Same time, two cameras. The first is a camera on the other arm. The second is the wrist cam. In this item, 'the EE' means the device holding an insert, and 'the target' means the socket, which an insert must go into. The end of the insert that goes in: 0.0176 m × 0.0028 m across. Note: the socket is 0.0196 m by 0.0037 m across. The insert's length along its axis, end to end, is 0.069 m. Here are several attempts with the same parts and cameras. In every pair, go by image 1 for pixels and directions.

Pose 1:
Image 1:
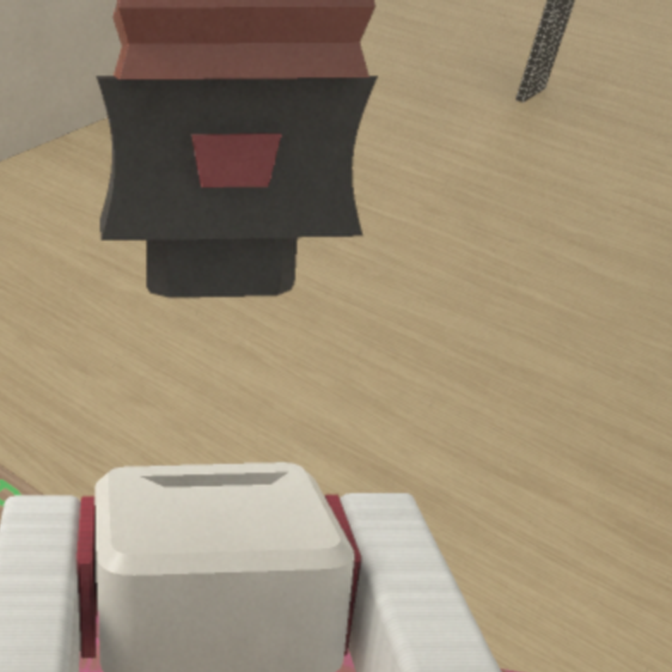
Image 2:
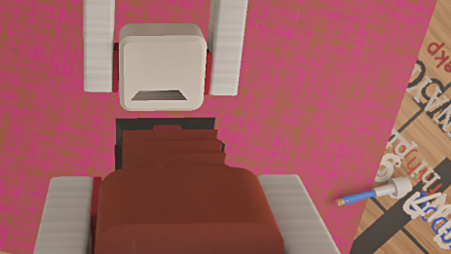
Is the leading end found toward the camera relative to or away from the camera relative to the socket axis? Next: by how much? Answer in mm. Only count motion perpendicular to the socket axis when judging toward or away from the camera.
0 mm
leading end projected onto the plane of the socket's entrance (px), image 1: (216, 479)

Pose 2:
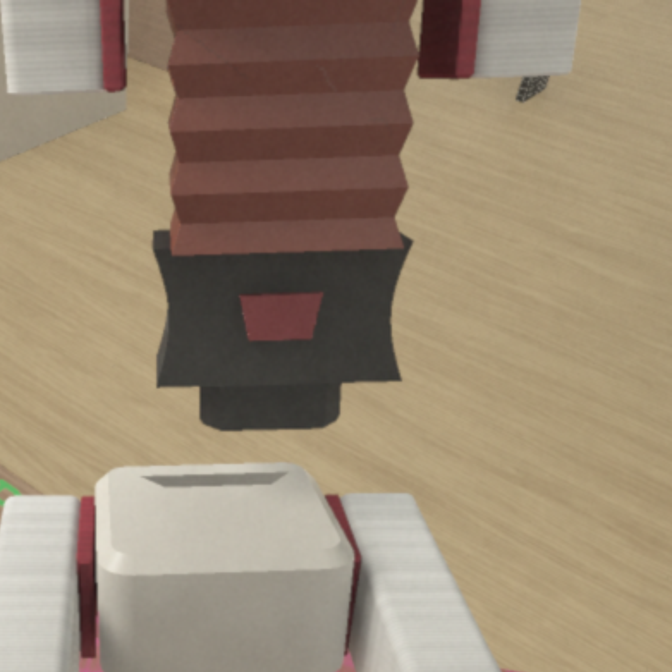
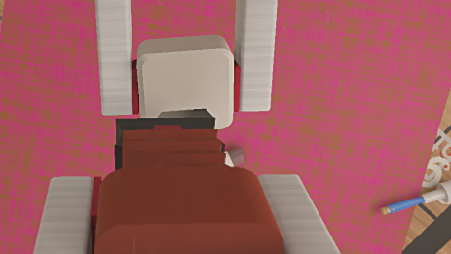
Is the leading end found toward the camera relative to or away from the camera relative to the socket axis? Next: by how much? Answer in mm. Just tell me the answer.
away, 1 mm
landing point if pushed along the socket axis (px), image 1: (267, 477)
